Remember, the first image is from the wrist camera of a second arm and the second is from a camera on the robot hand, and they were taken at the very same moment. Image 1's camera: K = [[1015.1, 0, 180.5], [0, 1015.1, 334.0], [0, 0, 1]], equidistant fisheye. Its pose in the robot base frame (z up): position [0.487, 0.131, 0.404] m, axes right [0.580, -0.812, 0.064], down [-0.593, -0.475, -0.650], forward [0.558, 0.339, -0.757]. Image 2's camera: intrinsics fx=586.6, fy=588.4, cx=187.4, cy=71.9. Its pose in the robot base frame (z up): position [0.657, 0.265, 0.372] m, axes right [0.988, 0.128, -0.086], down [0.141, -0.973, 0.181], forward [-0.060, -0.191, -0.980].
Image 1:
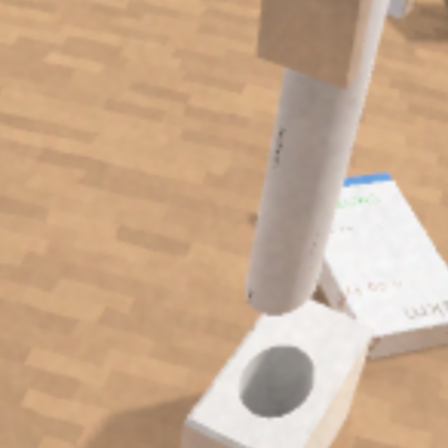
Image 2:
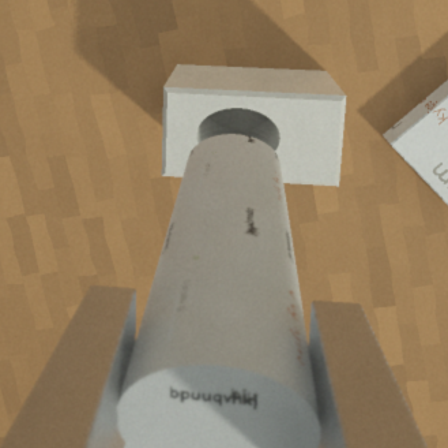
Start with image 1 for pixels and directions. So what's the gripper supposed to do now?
Move the held oval peg 5 mm right. Then slide it straight in.
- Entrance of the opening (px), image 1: [277, 380]
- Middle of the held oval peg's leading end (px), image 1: [281, 281]
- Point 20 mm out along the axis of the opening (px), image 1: [286, 337]
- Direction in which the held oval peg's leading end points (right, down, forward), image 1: [-0.08, 0.63, 0.77]
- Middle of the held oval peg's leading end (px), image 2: [233, 164]
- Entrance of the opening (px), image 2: [238, 136]
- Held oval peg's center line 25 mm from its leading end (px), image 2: [231, 199]
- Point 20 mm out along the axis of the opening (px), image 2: [238, 154]
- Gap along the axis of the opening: 42 mm
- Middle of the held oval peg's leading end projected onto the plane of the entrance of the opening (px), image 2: [234, 125]
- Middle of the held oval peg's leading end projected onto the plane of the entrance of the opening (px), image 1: [262, 377]
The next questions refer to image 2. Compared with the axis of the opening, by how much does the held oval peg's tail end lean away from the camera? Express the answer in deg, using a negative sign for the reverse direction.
+1.3
